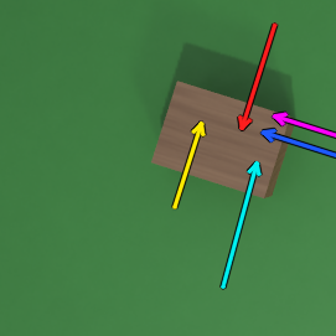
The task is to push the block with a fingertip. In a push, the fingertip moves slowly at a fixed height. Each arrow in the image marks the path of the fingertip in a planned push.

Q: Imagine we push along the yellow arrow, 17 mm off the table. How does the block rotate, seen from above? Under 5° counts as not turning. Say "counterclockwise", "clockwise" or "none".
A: clockwise
